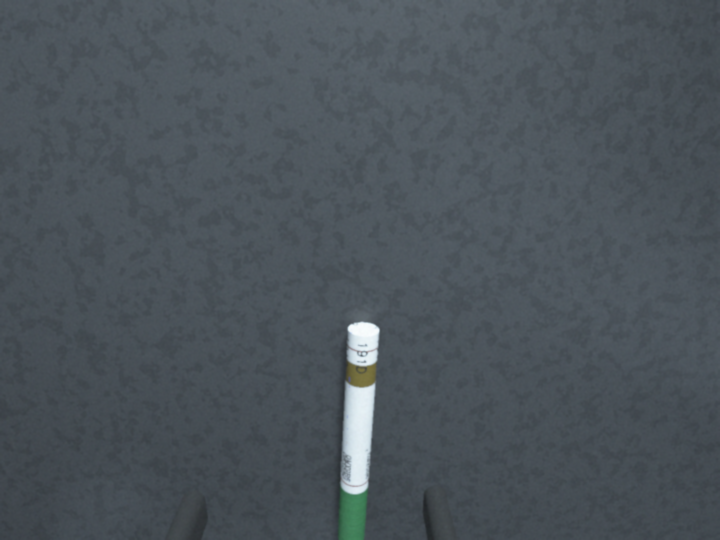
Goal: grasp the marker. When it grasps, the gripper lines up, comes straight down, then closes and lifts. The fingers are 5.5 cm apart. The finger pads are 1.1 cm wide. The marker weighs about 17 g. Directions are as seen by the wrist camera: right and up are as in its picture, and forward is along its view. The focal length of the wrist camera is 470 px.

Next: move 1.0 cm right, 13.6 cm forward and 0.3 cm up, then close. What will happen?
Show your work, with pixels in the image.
Open fingertips: (307, 374) and (408, 372)
Their height above the table: 0.4 cm
Way in: clear.
The fingers overlap it by 1.2 cm from their tips.
Width at the pads: 1.5 cm
Once gripped, the pads press on it head-on.
Weight: about 17 g
Center of mass: (356, 441), 4.2 cm horizontally from the middle of where it's gripped
The pads can hold that.
Answer: It's held firmly, and lifts cleanly.

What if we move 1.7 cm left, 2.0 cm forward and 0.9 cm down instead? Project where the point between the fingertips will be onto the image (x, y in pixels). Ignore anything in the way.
(264, 499)
